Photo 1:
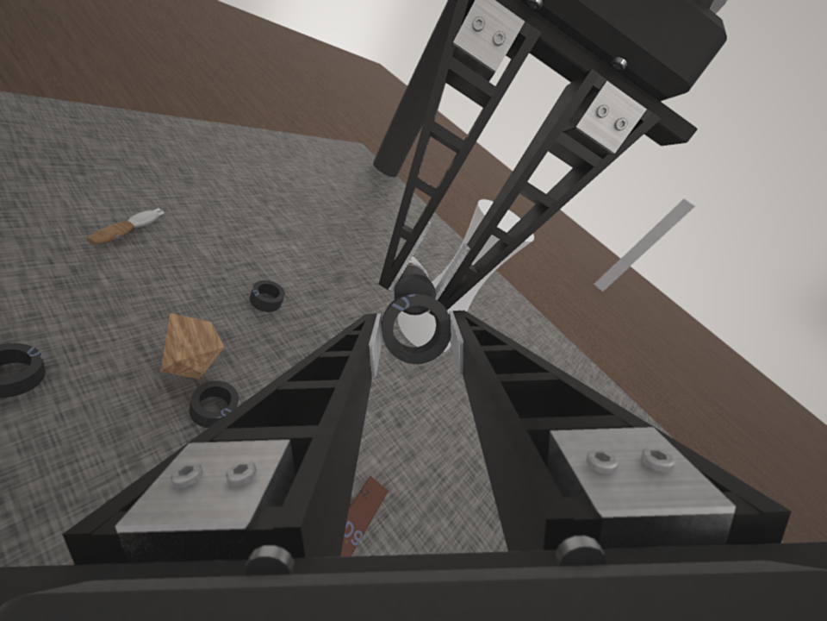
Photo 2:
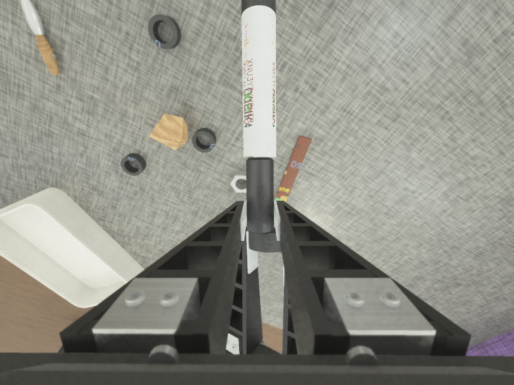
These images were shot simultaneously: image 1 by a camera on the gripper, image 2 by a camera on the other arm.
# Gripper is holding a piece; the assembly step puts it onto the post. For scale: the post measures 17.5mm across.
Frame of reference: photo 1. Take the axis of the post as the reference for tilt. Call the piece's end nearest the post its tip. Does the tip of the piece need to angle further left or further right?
Further right

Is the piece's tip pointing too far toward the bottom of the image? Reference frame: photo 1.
Yes

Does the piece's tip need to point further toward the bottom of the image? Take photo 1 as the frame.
No

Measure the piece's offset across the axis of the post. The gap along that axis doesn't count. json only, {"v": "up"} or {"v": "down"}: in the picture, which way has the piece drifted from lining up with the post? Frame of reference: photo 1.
{"v": "down"}

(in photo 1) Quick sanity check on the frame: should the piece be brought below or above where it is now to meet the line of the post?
Above

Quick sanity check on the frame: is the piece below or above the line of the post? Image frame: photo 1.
Below
